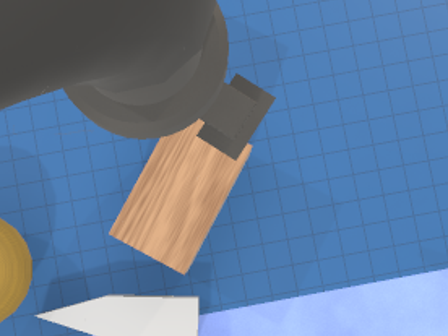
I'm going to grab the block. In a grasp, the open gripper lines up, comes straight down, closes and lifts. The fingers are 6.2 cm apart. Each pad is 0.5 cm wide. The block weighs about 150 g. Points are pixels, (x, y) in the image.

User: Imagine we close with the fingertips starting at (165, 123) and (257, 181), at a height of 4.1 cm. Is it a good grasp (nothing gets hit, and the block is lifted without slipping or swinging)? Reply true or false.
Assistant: true
